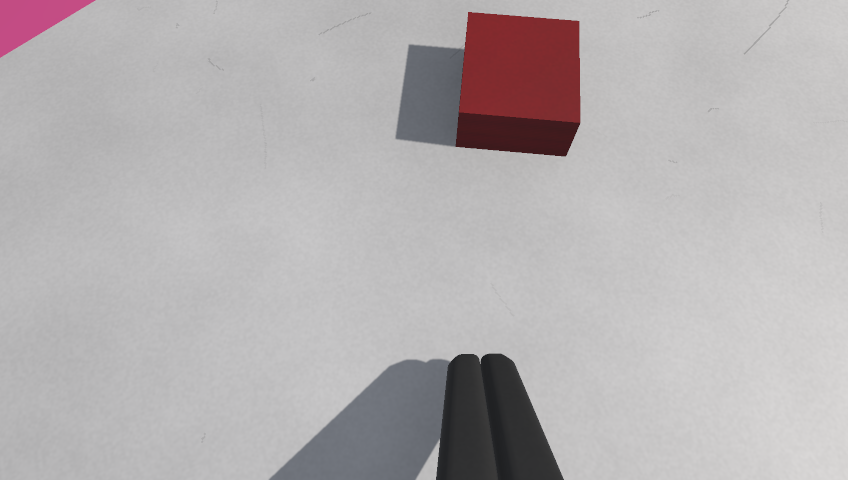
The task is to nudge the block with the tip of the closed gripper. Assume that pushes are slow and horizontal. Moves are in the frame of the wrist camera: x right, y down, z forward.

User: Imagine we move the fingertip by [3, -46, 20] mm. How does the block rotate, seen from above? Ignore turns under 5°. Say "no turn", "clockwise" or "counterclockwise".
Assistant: clockwise
